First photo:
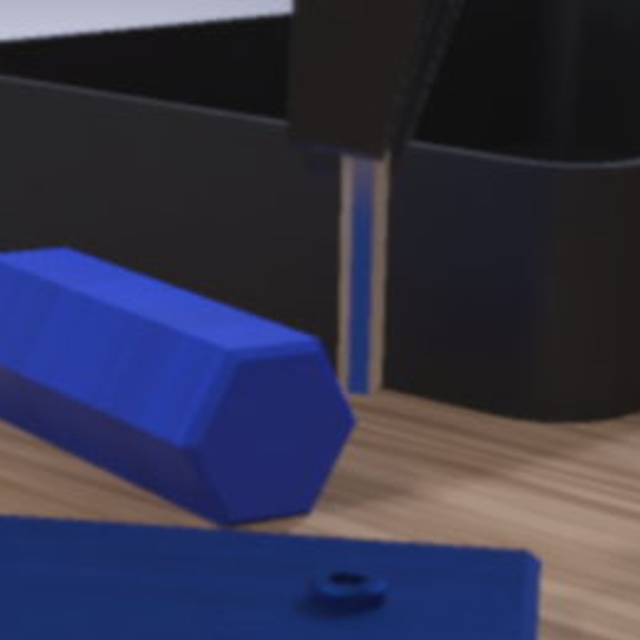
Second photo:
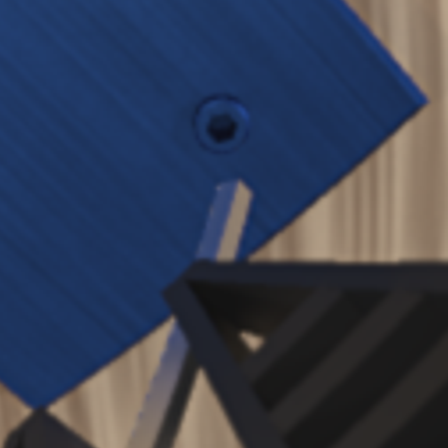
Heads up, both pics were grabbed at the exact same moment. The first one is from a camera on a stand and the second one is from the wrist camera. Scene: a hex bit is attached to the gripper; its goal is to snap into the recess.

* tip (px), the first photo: (359, 386)
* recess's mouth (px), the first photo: (347, 578)
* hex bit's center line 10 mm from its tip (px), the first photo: (362, 268)
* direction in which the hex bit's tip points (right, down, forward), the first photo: [0.04, 0.77, 0.64]
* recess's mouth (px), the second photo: (222, 128)
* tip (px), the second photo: (233, 193)
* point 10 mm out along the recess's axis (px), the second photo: (229, 168)
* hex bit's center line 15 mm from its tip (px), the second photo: (195, 319)
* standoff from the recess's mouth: 15.0 mm
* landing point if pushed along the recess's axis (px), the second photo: (222, 128)
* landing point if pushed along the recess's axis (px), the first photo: (348, 578)
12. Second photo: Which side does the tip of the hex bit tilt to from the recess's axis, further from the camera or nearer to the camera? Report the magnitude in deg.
10° nearer
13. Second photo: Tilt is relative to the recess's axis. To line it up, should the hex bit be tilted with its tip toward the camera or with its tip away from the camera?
Tilt it 10° with its tip away from the camera.
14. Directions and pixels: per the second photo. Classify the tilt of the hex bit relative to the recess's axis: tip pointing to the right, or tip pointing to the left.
right
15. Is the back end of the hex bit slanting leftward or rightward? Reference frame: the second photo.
It slants leftward.
